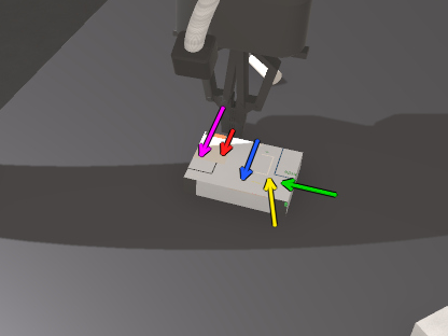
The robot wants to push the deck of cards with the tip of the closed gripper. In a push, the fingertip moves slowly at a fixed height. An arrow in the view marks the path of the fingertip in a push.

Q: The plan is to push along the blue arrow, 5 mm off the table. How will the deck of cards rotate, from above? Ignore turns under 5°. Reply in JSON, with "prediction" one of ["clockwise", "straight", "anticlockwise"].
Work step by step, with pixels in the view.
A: The push goes from (257, 140) to (243, 178).
In the view, it goes mostly down.
The center of mass is at (243, 172).
The push's line passes through the center of mass.
Pushing down, through the center of mass, slides it with almost no turn.
Answer: {"prediction": "straight"}
